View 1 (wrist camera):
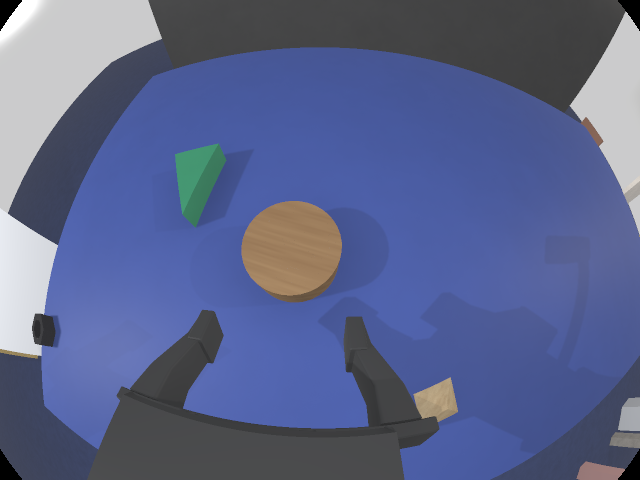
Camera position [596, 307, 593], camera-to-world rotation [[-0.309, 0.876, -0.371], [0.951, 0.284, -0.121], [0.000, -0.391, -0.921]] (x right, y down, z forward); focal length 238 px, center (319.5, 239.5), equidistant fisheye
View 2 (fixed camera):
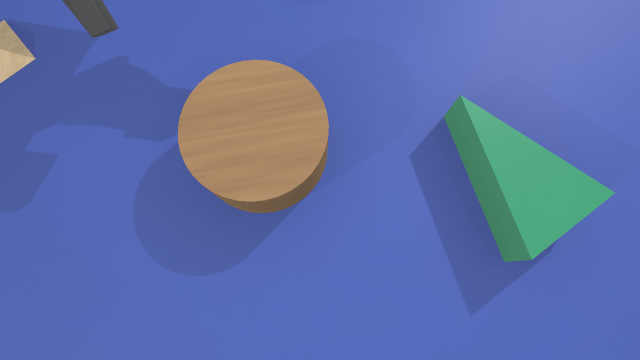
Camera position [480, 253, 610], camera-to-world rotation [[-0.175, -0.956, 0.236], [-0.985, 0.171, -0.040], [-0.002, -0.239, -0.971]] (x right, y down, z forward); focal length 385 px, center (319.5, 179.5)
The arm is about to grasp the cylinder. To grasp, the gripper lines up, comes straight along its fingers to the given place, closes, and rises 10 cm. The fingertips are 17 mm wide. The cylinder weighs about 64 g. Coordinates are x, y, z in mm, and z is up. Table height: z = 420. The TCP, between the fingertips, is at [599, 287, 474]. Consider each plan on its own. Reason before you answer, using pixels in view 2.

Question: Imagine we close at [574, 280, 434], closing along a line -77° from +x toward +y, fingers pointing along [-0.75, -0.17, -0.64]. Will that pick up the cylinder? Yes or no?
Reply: Open fingertips: [173, 117] and [294, 71]
Their height above the table: 14 mm
Way in: clear.
The fingers overlap it by 13 mm from their tips.
They meet a corner or a slope.
That's too steep for friction to hold.
Answer: No

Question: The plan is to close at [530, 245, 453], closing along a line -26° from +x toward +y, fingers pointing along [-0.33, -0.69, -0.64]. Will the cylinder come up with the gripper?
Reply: Open fingertips: [298, 225] and [339, 87]
Their height above the table: 33 mm
Way in: clear.
The fingers overlap it by 7 mm from their tips.
They meet a corner or a slope.
That's too steep for friction to hold.
Answer: No.
